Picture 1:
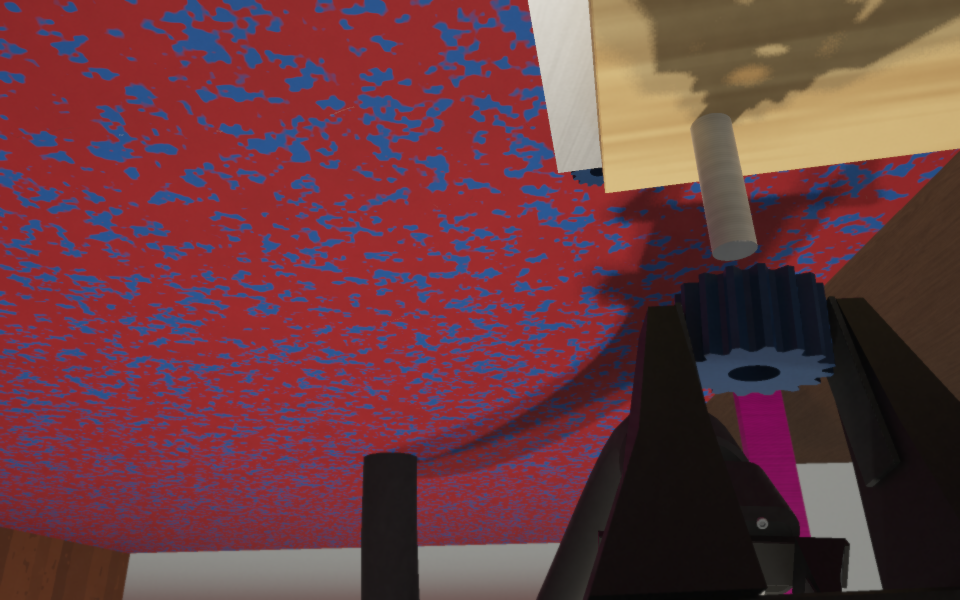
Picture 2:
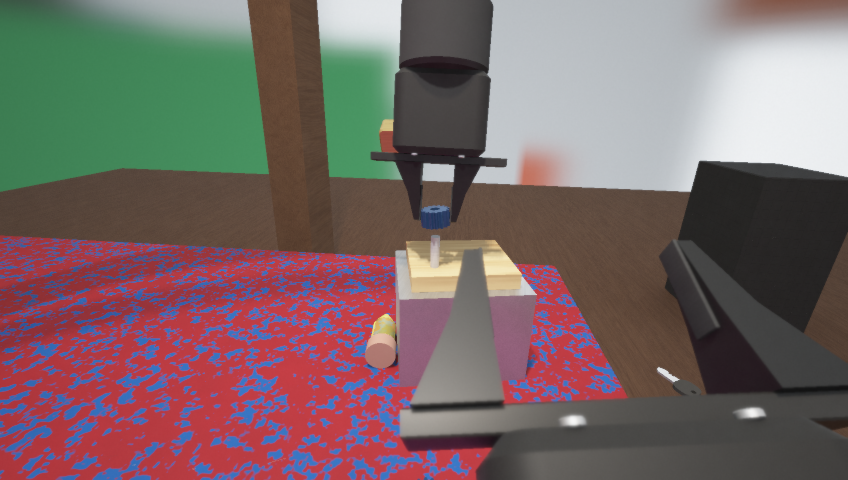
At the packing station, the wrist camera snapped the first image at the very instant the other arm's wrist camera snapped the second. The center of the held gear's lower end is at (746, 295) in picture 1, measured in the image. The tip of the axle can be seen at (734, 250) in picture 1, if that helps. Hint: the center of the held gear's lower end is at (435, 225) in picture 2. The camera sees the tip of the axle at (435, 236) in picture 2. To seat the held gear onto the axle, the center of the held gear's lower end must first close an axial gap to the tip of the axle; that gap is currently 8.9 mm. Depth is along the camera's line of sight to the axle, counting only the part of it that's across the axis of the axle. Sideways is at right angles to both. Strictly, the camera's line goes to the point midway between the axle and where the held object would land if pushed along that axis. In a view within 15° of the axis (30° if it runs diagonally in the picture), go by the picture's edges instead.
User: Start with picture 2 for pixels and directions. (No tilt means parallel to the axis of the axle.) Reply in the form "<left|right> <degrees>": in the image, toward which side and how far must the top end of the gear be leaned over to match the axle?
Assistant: right 5
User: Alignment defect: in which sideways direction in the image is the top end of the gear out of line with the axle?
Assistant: Left
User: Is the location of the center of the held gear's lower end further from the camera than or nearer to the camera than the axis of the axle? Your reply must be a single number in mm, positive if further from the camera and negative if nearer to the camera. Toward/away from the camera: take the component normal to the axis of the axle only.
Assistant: 1
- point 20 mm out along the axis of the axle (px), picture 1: (756, 363)
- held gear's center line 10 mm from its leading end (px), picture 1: (752, 354)
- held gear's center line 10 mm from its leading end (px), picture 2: (435, 212)
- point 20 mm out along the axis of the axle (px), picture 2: (436, 212)
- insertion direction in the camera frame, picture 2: [-0.03, 0.94, 0.35]
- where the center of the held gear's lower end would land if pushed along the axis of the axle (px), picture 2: (435, 235)
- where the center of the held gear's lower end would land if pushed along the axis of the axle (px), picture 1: (737, 247)
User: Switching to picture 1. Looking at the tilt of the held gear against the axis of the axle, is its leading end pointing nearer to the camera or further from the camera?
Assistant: further
